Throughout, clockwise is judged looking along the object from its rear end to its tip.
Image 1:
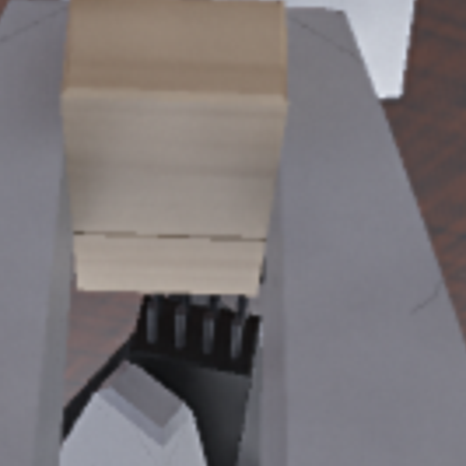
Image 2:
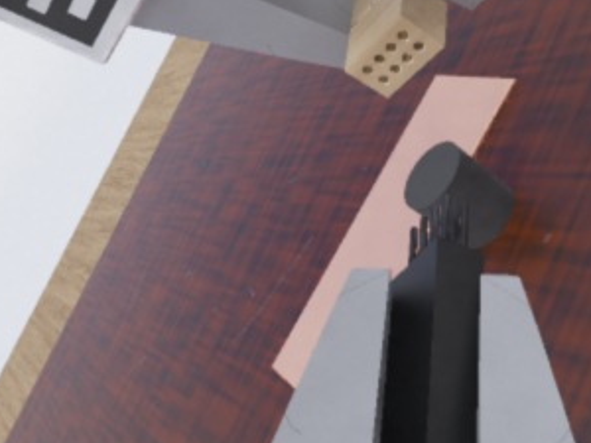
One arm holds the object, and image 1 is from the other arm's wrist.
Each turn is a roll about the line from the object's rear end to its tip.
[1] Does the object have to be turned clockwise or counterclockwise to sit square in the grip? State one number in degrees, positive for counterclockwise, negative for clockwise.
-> 28.2
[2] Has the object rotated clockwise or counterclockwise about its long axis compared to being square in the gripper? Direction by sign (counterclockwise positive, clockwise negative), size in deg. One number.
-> -28.2
